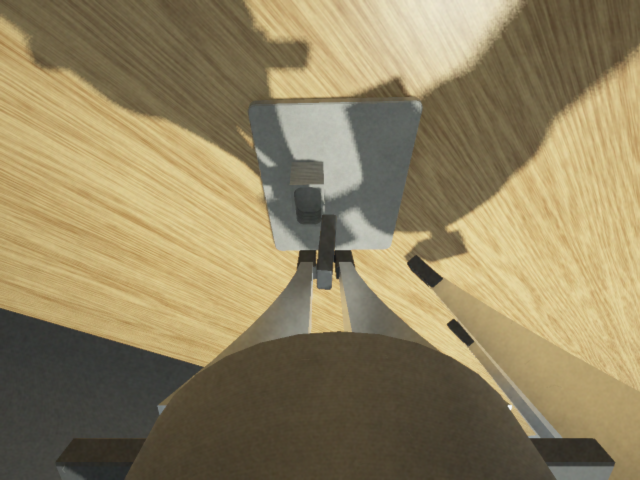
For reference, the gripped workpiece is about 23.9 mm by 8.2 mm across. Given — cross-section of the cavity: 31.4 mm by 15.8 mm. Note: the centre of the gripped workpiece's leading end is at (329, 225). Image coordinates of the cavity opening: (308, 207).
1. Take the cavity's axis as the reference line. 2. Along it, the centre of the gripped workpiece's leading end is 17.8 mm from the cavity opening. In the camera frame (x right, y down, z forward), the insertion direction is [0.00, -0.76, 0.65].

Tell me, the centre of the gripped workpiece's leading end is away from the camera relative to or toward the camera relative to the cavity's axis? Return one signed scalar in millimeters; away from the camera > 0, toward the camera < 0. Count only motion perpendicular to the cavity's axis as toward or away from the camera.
-2.6
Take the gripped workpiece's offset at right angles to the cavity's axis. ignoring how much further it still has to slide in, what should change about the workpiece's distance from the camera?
make it farther
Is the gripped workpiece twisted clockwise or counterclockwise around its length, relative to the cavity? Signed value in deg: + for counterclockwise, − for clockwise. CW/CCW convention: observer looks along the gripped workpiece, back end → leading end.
-1
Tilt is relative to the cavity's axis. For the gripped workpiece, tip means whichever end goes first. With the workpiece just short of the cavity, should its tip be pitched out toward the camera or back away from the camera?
Back away from the camera
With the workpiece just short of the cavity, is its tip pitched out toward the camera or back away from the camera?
Out toward the camera
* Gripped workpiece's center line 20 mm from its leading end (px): (326, 256)
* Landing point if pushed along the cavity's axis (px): (328, 203)
